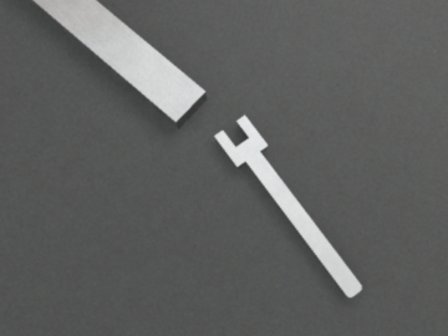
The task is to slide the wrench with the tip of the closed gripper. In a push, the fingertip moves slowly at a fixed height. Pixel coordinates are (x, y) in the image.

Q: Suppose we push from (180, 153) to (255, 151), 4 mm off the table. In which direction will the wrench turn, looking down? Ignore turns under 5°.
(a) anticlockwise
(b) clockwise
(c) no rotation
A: b
